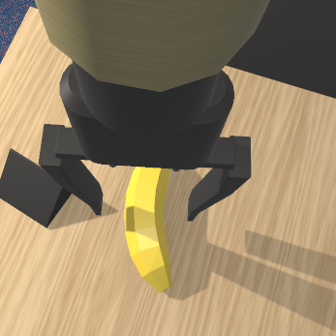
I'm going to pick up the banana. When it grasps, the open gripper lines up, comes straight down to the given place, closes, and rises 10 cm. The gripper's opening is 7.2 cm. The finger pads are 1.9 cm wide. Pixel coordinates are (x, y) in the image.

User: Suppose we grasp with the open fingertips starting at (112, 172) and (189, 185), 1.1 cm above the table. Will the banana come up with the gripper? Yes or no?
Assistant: Yes
